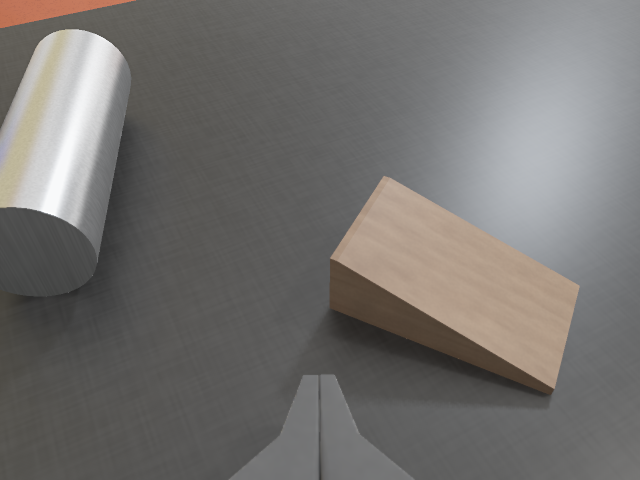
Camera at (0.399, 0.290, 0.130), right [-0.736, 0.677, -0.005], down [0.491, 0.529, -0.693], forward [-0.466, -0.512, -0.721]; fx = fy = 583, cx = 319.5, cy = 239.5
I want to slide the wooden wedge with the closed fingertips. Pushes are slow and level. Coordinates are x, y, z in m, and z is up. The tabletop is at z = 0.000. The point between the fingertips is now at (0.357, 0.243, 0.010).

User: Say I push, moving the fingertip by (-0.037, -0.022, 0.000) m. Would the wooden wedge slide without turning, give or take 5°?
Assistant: No

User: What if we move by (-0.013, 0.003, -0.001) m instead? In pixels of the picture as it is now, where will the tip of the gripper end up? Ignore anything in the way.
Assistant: (370, 383)
